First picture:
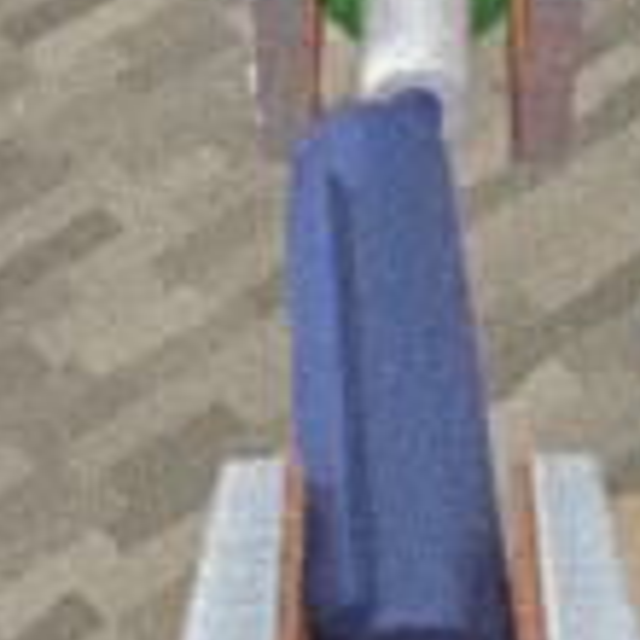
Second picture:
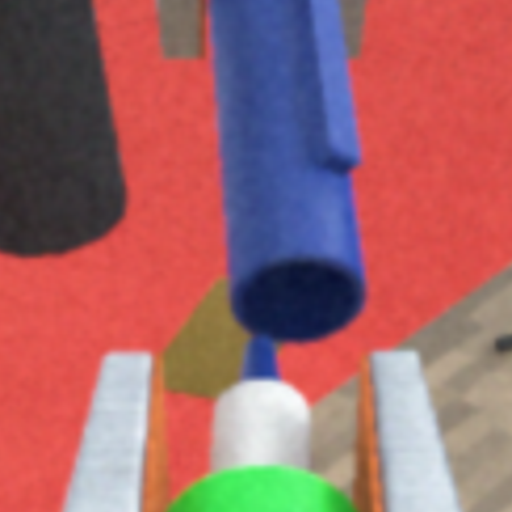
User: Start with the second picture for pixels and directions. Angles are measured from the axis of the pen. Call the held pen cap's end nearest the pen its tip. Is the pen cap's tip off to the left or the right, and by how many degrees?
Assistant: The right, 3°

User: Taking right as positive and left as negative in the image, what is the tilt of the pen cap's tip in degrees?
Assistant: 3°

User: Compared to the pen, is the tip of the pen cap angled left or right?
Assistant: Right.

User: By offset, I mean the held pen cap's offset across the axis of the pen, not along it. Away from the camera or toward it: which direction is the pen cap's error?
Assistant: Toward the camera.

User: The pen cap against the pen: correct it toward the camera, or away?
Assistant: away

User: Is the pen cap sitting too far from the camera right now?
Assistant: No

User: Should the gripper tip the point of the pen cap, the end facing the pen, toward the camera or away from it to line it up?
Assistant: Toward the camera

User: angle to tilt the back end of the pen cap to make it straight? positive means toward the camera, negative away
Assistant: -12°

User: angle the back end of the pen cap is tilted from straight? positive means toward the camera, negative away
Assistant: +12°

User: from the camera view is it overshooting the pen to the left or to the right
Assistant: to the right

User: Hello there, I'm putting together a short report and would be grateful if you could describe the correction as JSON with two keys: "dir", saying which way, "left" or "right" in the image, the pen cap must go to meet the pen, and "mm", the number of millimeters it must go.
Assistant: {"dir": "left", "mm": 4}

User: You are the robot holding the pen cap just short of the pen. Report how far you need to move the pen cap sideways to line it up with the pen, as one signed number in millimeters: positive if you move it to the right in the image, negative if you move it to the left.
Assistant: -4 mm
